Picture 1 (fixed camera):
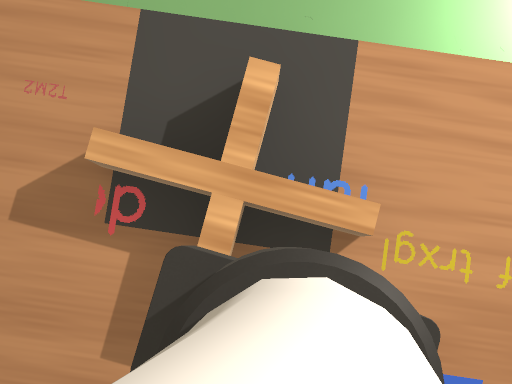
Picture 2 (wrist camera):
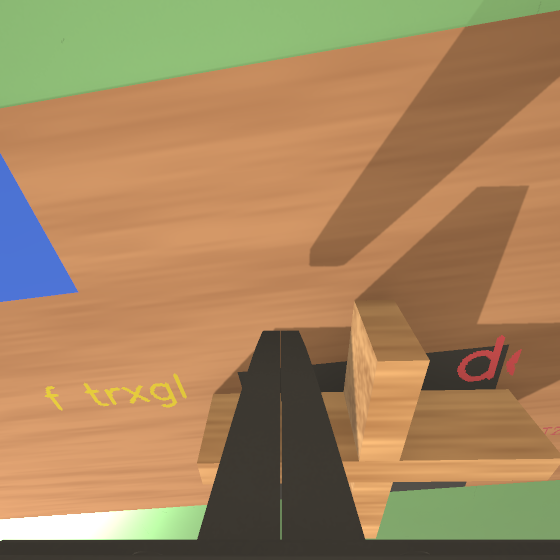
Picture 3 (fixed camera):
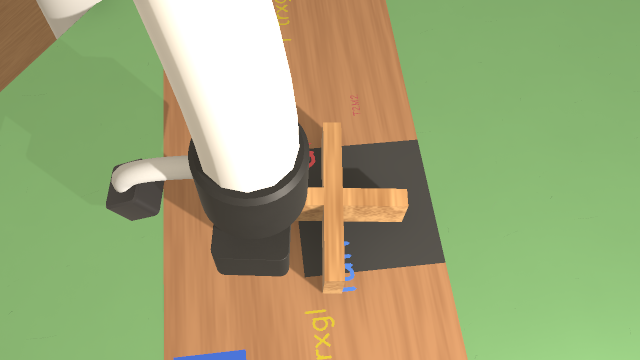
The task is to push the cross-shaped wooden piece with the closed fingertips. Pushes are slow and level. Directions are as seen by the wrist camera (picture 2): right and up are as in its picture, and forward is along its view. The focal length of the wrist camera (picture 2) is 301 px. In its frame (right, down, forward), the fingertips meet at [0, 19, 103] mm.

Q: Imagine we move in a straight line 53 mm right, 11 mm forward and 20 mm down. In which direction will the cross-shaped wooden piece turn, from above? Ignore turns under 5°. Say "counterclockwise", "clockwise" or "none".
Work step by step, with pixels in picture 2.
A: The push goes from [280, 335] to [419, 382].
In picture 2, it goes mostly right.
The center of mass is at [366, 433].
The push's line passes above the center of mass.
Pushing right, above the center of mass, turns it clockwise.
Answer: clockwise

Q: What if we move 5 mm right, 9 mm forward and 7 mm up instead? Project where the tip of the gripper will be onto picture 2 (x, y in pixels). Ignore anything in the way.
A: [293, 311]

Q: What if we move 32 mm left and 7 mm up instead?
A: [187, 315]

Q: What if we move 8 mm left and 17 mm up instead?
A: [256, 287]
